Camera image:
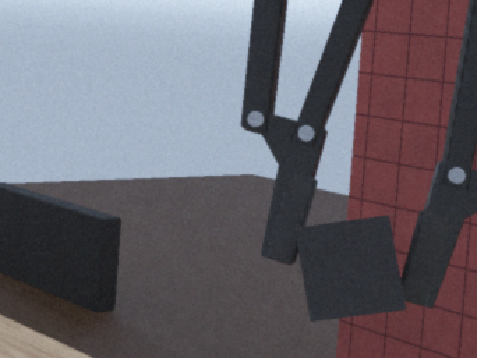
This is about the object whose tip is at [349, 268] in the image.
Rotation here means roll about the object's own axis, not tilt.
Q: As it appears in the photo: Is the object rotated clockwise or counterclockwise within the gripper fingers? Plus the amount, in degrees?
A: Counterclockwise, 25°

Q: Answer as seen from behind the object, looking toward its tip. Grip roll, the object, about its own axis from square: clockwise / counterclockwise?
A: Clockwise

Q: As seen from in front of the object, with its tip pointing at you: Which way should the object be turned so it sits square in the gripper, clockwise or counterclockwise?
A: Clockwise
